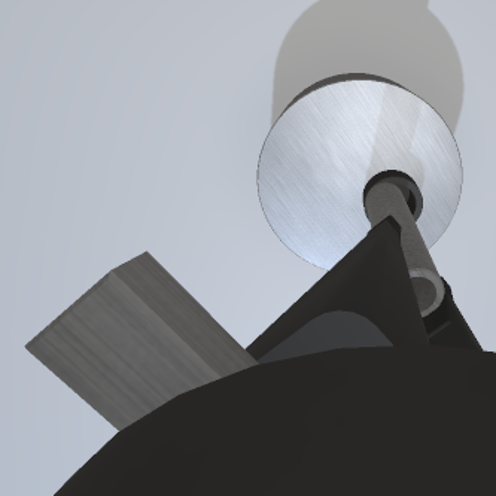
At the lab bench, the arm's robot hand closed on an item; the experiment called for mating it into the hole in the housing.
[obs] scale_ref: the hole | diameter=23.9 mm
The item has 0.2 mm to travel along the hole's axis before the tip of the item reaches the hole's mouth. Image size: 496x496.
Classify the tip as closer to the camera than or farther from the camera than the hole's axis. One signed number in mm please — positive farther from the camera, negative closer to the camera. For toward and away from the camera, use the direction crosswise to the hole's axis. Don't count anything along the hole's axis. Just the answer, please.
-4.3
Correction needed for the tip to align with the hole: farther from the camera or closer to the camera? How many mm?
4.3 mm farther
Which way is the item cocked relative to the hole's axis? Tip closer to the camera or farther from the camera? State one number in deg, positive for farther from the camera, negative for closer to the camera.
0.0
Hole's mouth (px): [394, 205]
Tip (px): [384, 200]
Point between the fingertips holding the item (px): [409, 260]
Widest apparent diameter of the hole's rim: 45 px
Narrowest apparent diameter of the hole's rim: 42 px
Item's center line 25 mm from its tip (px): [390, 219]
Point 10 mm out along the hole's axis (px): [396, 212]
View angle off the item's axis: 21.3 degrees
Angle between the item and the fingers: 12.8 degrees
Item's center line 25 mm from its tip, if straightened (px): [390, 219]
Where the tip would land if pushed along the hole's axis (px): [384, 200]
